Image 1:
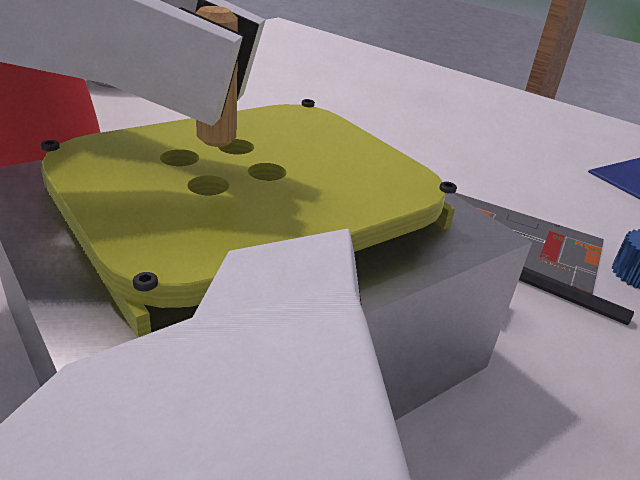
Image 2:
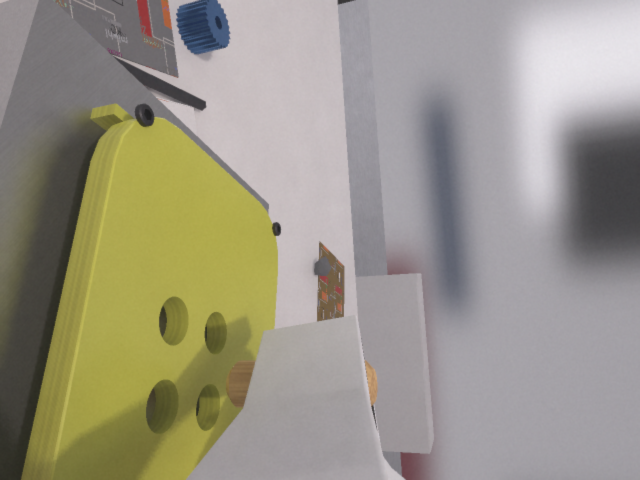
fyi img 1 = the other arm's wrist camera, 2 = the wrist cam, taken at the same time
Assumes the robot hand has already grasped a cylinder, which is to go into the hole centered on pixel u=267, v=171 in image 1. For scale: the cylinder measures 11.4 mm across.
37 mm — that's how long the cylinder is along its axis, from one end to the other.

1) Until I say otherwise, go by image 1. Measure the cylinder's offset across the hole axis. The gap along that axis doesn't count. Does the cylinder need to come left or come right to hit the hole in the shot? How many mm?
Right, 15.1 mm

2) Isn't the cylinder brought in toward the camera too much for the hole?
Yes

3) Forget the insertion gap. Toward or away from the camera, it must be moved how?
Away from the camera

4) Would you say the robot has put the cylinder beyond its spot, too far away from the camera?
No
